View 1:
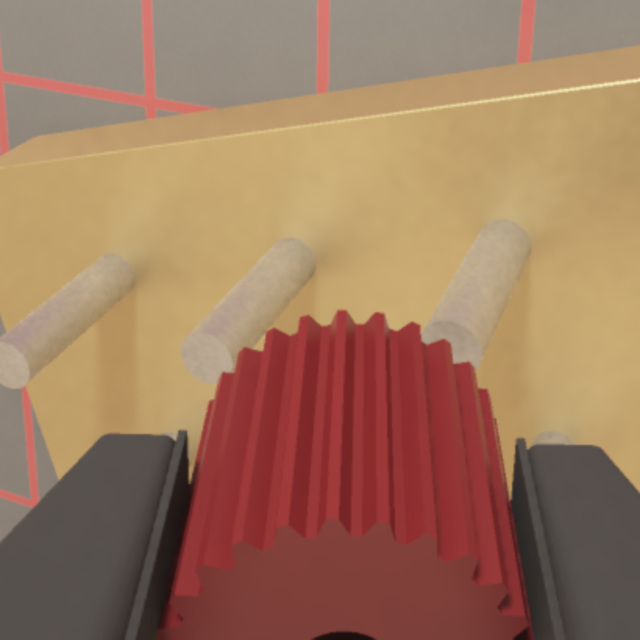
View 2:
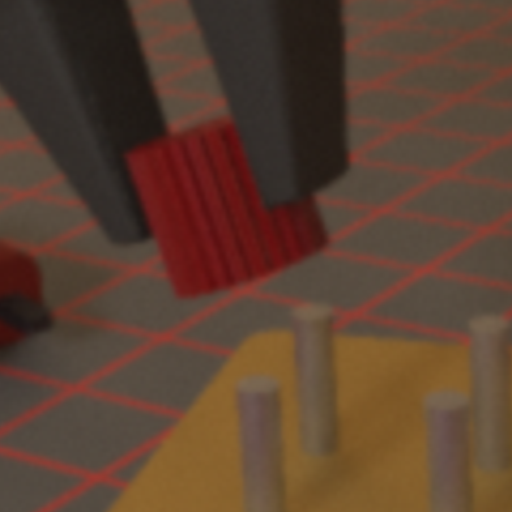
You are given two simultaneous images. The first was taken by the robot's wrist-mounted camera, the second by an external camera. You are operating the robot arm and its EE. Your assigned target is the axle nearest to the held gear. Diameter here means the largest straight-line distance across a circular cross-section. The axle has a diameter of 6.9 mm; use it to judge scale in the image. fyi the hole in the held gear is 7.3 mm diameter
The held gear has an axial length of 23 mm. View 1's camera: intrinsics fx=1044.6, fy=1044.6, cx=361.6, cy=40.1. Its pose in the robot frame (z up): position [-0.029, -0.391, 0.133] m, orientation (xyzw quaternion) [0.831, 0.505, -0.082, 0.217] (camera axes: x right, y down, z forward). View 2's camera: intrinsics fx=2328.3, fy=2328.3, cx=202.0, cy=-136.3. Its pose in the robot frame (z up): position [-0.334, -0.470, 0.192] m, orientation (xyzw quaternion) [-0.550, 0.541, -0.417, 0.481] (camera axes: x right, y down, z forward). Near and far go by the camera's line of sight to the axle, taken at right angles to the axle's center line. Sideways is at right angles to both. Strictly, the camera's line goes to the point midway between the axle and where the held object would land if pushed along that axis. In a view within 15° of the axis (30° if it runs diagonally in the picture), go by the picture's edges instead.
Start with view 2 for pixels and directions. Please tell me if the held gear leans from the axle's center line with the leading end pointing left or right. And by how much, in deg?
16 degrees right

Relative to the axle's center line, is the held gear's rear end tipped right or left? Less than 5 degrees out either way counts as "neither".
left

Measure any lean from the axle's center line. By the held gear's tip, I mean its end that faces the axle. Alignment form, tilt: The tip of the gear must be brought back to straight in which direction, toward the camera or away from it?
The tip must be brought back 13° away from the camera.

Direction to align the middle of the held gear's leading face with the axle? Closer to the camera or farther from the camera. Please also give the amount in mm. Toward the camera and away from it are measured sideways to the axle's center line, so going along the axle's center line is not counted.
4.8 mm farther
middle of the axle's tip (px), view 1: (450, 349)
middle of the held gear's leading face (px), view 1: (350, 436)
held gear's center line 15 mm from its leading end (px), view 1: (347, 573)
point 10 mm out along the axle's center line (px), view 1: (421, 405)
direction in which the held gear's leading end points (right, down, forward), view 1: [0.01, -0.32, 0.95]
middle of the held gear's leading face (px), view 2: (253, 269)
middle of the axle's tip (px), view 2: (257, 384)
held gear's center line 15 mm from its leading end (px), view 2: (221, 177)
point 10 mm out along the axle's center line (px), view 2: (254, 325)
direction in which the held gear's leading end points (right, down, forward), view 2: [0.33, 0.94, -0.04]
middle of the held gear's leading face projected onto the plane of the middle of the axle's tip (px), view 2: (260, 396)
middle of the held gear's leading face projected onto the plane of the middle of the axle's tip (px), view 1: (423, 313)

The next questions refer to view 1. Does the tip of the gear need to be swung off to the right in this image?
Yes.

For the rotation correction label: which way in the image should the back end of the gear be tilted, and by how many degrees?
Left, 19°

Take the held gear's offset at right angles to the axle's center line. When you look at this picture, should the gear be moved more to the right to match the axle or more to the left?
right

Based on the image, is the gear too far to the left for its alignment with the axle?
Yes
